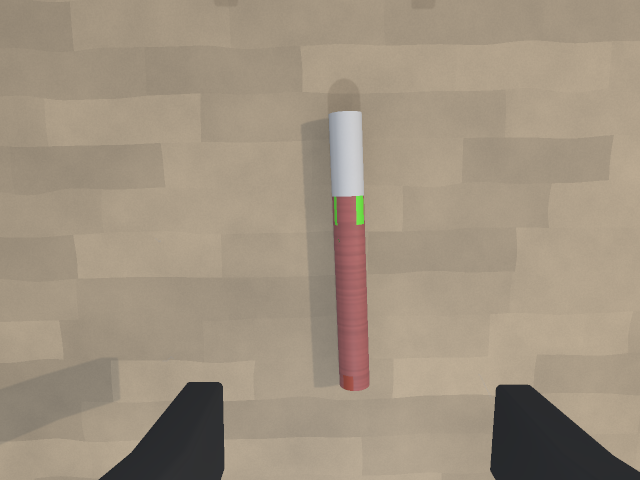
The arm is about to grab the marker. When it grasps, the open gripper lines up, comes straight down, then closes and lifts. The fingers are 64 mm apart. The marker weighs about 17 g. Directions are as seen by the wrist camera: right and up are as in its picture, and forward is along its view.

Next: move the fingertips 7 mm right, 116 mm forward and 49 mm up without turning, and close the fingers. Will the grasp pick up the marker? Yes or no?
Yes

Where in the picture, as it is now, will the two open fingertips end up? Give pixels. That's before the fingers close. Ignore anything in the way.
[289, 232] and [415, 233]

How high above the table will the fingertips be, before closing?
7 mm

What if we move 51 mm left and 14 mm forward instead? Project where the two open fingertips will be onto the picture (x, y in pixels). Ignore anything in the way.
[49, 404] and [285, 406]
